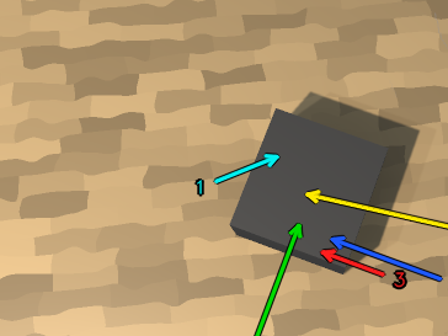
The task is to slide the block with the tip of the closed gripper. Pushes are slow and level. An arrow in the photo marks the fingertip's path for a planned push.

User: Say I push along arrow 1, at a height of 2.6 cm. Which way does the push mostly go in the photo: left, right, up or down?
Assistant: right

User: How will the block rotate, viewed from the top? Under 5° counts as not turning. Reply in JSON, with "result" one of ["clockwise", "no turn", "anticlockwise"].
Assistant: {"result": "clockwise"}
